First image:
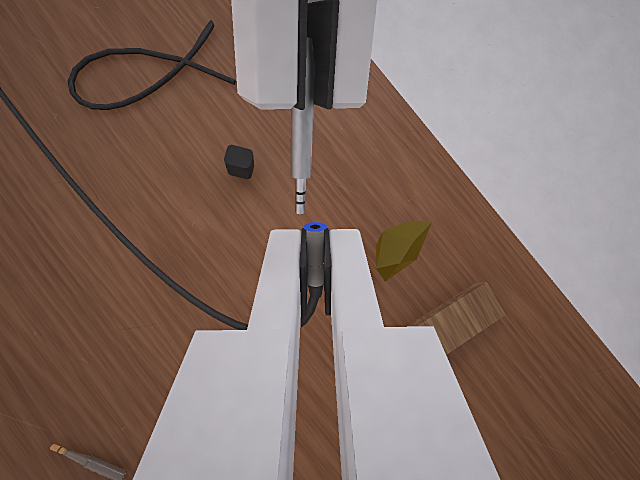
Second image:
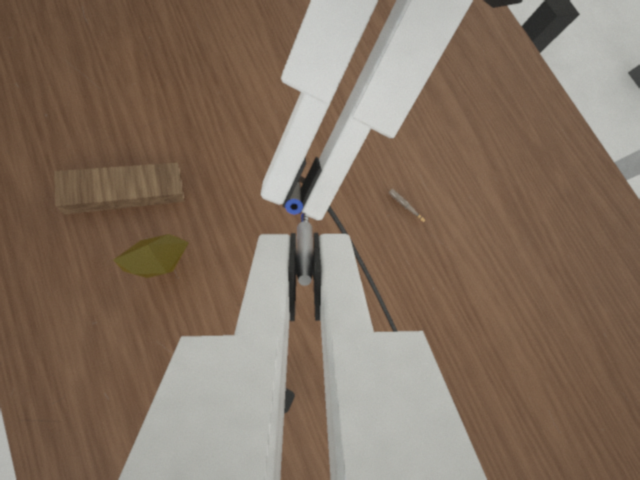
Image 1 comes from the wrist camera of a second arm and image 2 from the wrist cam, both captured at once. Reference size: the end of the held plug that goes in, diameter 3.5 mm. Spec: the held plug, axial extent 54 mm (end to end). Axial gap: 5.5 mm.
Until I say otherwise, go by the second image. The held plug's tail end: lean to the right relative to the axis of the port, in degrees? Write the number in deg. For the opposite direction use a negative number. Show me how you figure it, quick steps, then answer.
Tip at (304, 215)
50 mm back along its center line: (304, 274)
If it were straight, that would be at (306, 284)
The difference has a component of 2.0 px to the left
At about 2.79 px/mm, that's 2.0 / 2.79 = 0.7 mm
Its tail end leans asin(0.7 / 50) = 1° that way, so its tip points to the right
=> -1
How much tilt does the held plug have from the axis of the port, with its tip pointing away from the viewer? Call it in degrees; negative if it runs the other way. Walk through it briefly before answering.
If it were straight, the held plug would be seen about 30° from end-on
It's seen about 25° from end-on
Its tail end leans 30 - 25 = 5° toward the viewer, so its tip points away from the viewer
=> 5
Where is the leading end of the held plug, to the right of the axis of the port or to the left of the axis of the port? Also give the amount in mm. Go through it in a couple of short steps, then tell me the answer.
Tip at (304, 215), port at (294, 206)
Gap along the axis ≈ 5.5 mm
Pushed straight in, it lands at (304, 209)
Its miss has a component of 10.3 px to the right
Scale that way ≈ 2.01 px/mm
Offset = 10.3 / 2.01 = 5.1 mm
=> right, 5.1 mm
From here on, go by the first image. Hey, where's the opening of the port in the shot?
(315, 226)
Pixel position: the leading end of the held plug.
(299, 213)
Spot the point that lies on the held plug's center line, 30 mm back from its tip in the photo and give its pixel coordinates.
(301, 126)
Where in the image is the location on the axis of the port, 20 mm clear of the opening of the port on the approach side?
(314, 172)
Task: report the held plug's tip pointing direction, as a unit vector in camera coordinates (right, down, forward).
[-0.06, 0.87, 0.50]
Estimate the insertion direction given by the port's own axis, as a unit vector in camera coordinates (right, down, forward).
[-0.01, 0.90, 0.43]
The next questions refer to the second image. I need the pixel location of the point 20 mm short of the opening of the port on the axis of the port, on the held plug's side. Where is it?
(293, 228)
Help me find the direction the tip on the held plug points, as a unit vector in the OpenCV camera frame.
[-0.06, -0.48, 0.88]
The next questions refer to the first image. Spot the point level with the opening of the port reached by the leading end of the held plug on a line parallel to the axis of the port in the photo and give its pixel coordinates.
(300, 227)
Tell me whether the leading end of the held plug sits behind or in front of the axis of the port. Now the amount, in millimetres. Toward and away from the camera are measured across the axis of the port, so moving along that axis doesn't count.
in front, 0.4 mm
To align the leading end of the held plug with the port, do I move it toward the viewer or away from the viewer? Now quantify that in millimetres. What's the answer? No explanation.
away, 0.4 mm
